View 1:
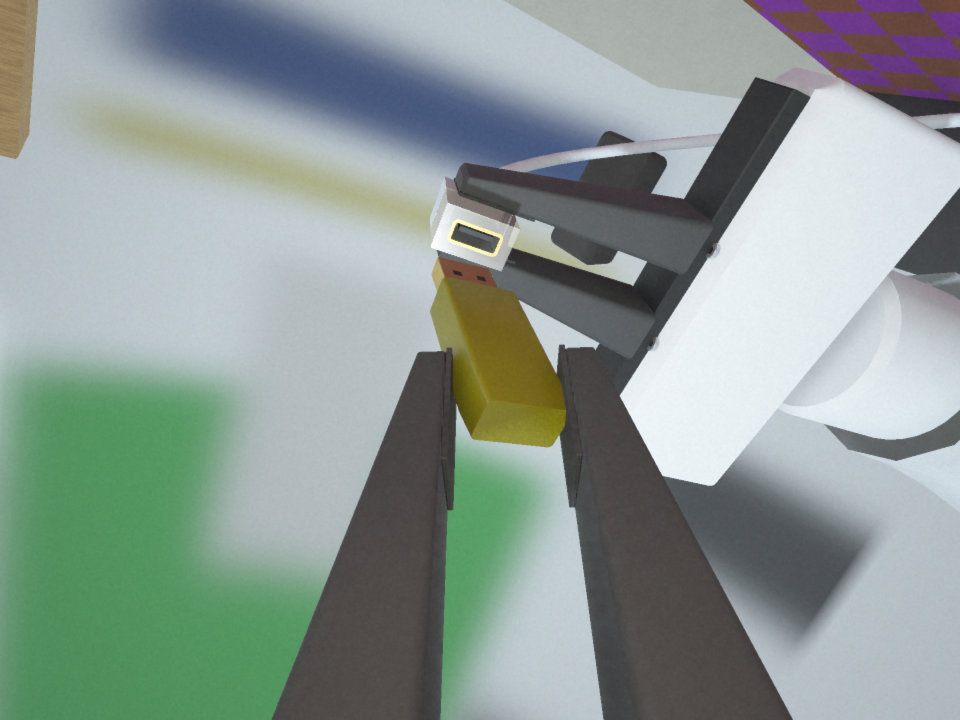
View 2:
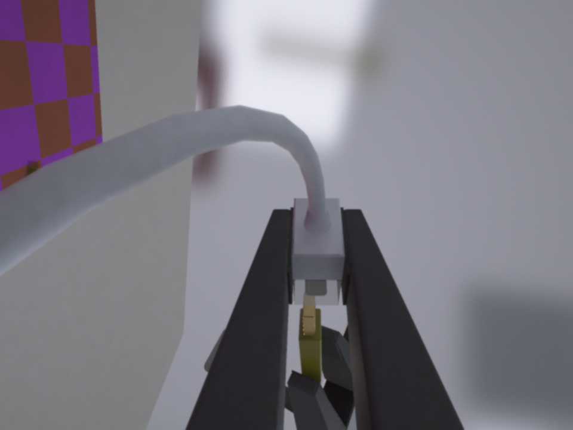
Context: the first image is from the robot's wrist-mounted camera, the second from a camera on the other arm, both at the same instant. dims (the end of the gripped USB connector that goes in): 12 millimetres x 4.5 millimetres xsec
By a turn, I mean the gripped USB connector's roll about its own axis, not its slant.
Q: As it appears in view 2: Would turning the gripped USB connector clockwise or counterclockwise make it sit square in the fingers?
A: Clockwise
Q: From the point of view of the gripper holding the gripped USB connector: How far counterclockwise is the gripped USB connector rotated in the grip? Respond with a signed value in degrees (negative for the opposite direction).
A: -23
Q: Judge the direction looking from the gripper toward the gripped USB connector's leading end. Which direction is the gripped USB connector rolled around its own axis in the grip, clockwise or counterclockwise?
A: Clockwise
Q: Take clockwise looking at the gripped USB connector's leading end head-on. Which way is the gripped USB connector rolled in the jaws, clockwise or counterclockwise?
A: Counterclockwise
